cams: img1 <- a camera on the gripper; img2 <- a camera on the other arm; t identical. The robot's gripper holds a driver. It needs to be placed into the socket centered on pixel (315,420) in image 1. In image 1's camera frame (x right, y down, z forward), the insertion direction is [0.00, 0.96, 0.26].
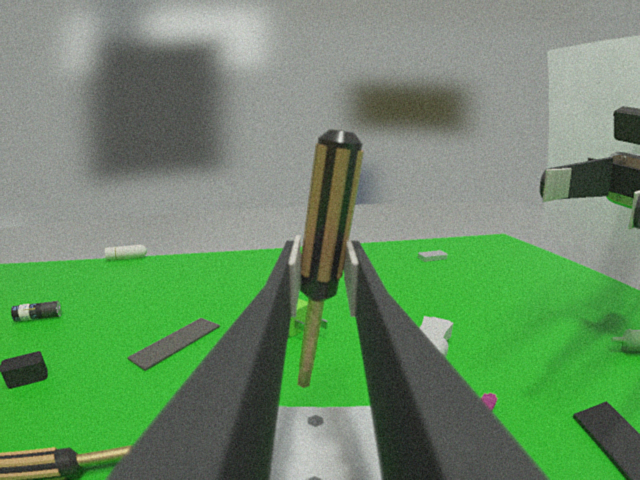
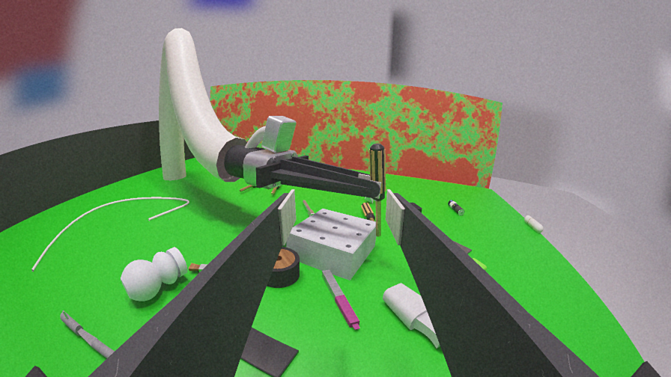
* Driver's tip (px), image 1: (303, 383)
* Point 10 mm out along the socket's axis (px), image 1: (315, 401)
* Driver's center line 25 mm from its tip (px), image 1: (310, 337)
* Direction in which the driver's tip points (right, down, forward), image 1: [-0.14, 0.93, 0.35]
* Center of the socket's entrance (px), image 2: (359, 234)
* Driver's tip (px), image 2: (378, 235)
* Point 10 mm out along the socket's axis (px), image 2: (360, 226)
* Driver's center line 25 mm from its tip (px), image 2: (378, 215)
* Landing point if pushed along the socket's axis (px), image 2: (378, 237)
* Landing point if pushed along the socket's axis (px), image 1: (303, 387)
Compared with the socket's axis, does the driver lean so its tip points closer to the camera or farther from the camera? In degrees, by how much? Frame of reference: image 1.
6° farther
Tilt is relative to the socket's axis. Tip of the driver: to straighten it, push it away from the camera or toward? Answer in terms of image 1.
Toward
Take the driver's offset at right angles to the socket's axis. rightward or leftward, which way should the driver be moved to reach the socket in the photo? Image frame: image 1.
rightward
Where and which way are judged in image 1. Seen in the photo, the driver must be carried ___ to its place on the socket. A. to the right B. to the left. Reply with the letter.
A
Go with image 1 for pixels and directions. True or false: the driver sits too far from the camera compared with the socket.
True
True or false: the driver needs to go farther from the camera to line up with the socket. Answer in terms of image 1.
False
